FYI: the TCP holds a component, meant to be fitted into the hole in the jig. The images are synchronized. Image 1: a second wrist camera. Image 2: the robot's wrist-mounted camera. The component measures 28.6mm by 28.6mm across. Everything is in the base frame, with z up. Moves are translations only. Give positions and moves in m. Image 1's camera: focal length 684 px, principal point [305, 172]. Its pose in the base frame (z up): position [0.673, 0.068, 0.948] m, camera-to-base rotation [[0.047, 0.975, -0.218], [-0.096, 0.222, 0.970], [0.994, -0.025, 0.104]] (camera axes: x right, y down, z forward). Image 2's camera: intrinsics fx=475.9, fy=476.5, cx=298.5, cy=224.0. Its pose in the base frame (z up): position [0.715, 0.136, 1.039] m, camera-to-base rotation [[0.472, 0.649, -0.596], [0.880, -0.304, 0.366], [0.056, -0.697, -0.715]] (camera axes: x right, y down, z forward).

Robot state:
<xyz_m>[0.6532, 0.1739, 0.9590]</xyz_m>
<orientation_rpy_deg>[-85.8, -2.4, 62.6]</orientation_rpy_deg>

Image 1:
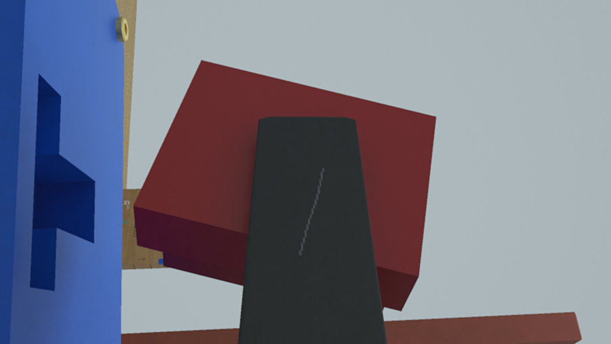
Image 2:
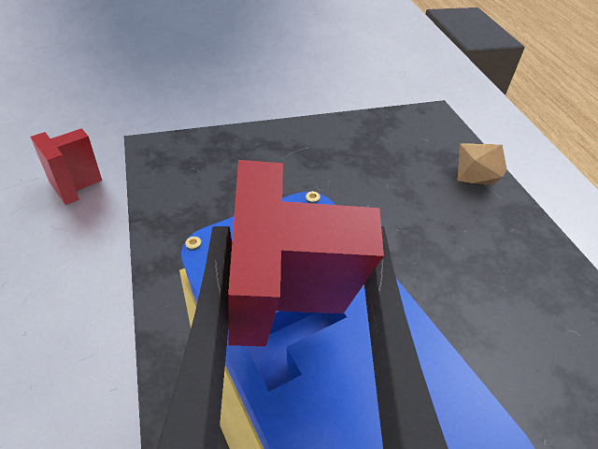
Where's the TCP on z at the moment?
0.9590
